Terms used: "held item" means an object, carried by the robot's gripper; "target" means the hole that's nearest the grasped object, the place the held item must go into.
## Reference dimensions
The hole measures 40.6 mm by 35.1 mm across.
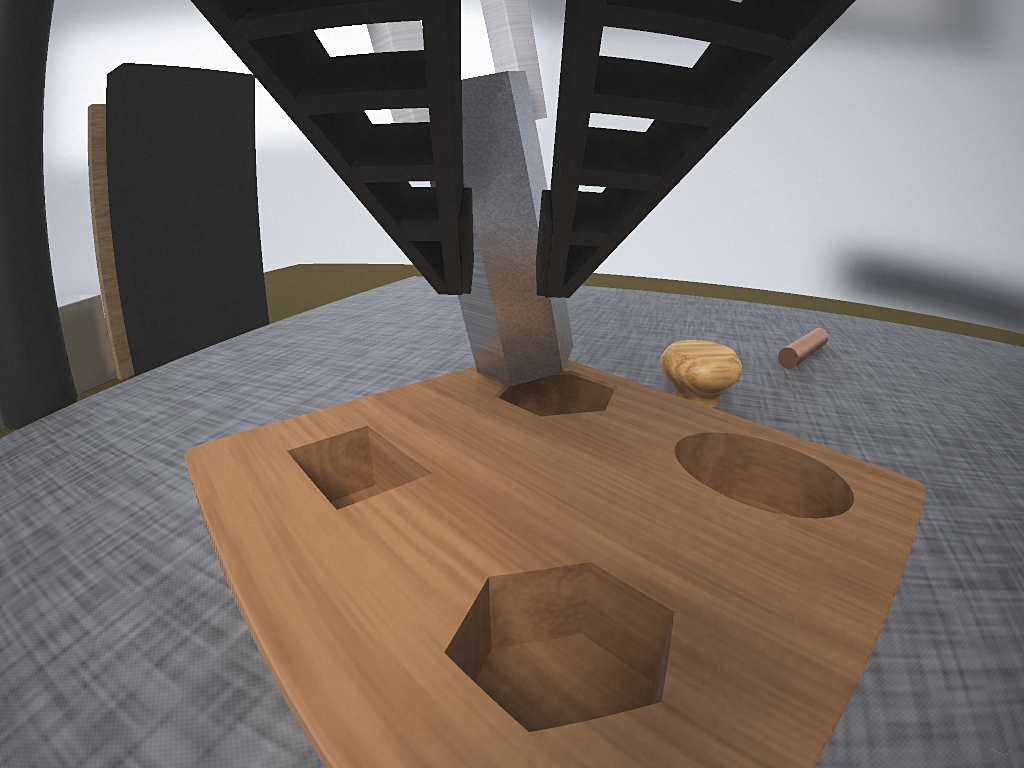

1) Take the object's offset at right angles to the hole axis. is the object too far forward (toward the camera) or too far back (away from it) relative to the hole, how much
too far back, 14.5 mm

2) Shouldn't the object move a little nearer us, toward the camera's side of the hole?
Yes

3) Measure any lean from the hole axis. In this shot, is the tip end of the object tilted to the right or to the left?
It's tilted to the right.

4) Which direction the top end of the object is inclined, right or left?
It is inclined to the left.

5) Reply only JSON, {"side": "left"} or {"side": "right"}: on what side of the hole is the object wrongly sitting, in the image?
{"side": "left"}

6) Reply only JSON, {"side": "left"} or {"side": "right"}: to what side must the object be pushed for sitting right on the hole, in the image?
{"side": "right"}

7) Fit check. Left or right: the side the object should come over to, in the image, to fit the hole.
Right

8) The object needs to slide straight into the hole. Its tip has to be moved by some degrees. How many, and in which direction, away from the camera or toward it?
11 degrees, toward the camera.

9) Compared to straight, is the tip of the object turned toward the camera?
No
